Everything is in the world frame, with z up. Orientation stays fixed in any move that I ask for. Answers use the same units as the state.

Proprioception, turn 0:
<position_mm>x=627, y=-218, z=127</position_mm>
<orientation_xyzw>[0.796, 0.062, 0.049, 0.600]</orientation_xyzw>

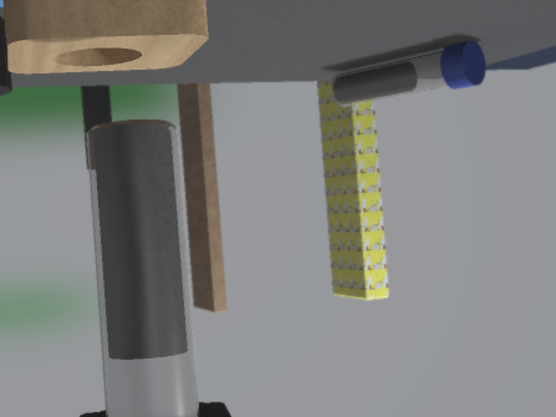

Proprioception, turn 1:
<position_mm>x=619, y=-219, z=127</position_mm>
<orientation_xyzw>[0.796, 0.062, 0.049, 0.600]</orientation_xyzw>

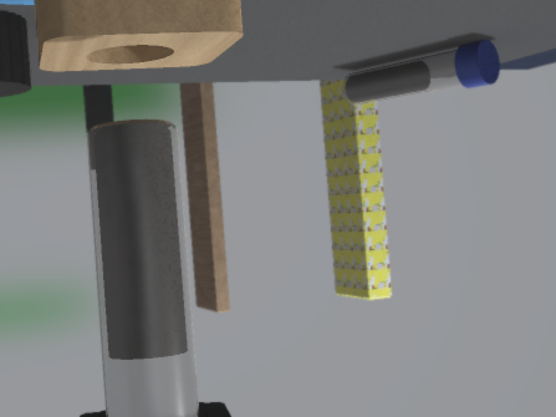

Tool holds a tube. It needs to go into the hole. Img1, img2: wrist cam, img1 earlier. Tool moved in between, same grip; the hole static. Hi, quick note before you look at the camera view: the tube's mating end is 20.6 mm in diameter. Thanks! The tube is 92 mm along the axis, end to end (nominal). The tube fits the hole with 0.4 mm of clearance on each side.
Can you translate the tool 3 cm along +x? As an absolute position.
x=649, y=-219, z=127
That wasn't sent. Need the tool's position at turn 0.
x=627, y=-218, z=127
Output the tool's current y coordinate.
-219 mm
